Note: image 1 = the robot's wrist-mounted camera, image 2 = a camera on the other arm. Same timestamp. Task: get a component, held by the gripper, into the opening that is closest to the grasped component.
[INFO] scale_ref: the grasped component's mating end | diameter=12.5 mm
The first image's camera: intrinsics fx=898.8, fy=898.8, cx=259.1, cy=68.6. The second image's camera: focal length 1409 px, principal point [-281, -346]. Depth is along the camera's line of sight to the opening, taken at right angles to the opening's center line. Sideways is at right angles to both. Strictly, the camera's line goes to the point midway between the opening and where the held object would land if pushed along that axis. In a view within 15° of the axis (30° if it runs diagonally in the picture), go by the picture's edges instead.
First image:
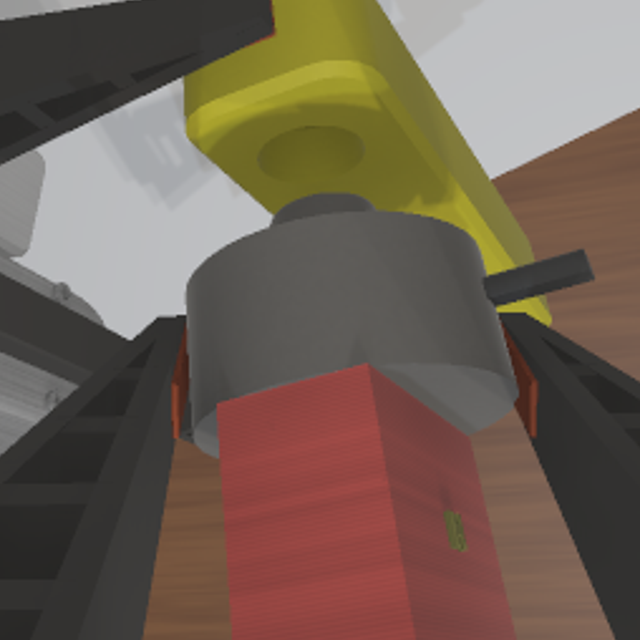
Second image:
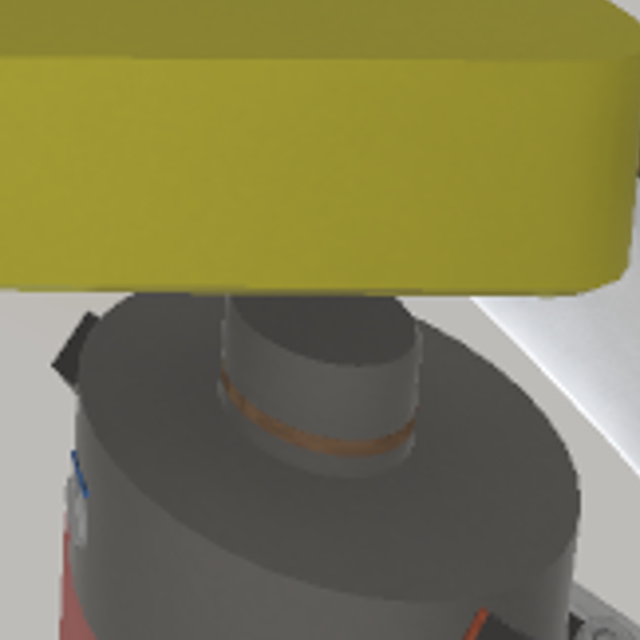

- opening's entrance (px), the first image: [311, 155]
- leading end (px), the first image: [323, 218]
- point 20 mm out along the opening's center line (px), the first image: [333, 318]
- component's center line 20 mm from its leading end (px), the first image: [351, 395]
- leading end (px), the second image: [321, 309]
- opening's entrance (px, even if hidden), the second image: [350, 207]
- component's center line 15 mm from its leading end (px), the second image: [306, 500]
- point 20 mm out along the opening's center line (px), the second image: [333, 469]
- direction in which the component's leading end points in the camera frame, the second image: [0.00, -0.99, -0.17]
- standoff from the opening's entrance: 7.5 mm
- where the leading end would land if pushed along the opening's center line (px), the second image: [328, 209]
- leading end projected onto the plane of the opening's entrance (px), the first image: [315, 162]

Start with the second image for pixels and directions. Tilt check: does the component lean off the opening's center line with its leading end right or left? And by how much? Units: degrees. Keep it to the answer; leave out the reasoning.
1° right

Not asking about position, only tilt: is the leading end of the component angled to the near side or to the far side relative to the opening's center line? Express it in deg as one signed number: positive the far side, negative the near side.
-1

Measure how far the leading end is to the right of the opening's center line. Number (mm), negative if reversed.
-1.4

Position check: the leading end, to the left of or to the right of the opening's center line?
left
